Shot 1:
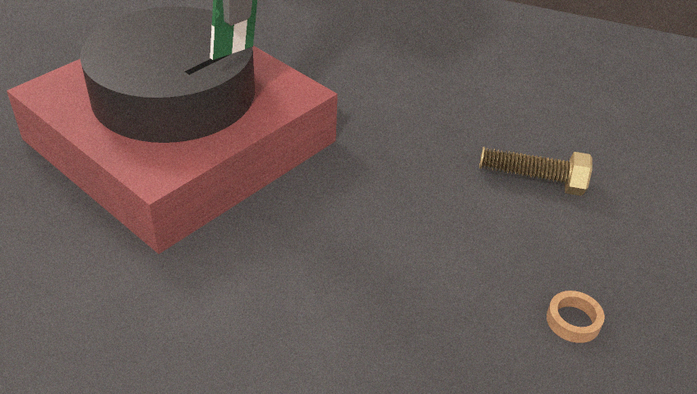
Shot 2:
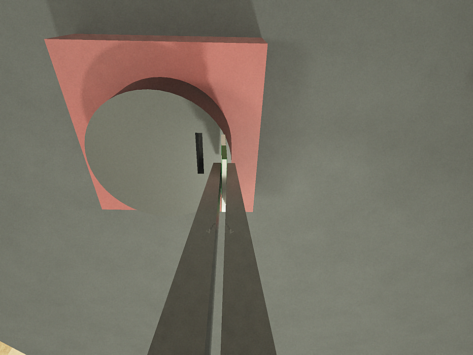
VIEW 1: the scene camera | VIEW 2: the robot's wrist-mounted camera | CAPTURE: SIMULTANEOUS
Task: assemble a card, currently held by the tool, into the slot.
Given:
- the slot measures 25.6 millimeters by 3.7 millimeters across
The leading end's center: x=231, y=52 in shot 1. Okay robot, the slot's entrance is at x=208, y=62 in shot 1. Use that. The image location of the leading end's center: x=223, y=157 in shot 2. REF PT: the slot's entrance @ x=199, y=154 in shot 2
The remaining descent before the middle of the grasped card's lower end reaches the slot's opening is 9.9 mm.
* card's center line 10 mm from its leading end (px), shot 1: x=233, y=32
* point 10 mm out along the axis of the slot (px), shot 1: x=206, y=44
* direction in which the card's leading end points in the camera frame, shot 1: [-0.16, 0.77, 0.62]
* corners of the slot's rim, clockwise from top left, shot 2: x=195, y=132, x=202, y=132, x=204, y=173, x=197, y=173
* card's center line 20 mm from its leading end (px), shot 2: x=223, y=174
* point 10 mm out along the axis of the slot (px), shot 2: x=197, y=163
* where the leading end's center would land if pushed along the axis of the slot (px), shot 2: x=223, y=148
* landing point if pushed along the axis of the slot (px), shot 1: x=233, y=70
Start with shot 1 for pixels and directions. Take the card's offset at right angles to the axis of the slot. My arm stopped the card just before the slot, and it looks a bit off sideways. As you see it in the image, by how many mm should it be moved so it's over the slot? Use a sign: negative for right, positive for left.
+11 mm
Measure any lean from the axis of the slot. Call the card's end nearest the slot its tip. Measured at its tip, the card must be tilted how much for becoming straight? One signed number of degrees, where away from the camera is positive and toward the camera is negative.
+3°
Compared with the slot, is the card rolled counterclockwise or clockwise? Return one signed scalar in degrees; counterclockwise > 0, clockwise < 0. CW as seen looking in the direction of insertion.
0
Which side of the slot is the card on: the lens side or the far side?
the lens side
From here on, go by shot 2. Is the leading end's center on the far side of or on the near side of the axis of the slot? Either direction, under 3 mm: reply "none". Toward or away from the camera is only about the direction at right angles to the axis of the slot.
near side
